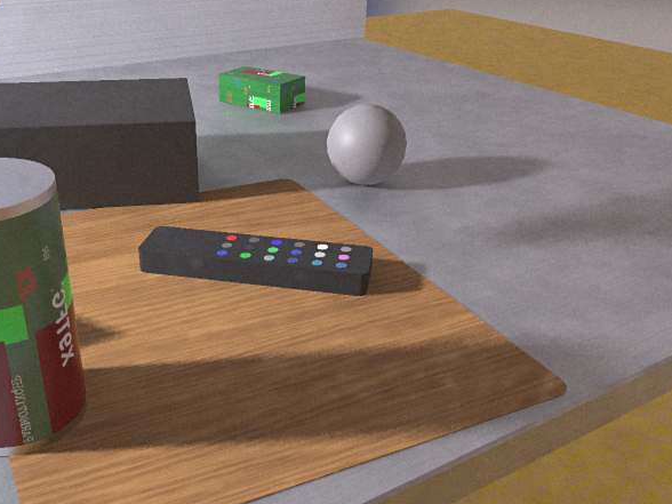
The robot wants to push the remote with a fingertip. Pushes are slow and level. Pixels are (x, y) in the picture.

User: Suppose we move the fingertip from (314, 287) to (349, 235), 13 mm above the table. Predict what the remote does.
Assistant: It slides, and turns counterclockwise by about 40° (seen from above).
